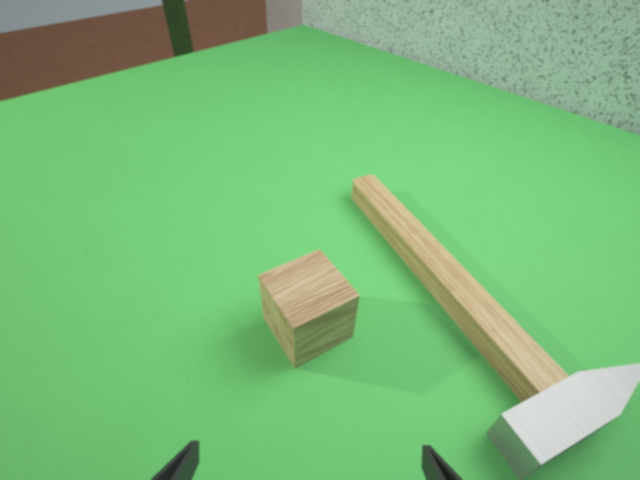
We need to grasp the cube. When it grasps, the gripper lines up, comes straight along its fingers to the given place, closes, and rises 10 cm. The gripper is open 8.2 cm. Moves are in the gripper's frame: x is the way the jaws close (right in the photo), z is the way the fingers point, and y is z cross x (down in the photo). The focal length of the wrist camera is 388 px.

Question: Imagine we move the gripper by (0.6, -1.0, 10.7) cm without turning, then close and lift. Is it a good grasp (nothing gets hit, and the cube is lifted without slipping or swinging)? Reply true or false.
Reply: false

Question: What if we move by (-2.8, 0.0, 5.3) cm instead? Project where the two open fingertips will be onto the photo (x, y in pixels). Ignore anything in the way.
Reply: (176, 386) and (338, 389)
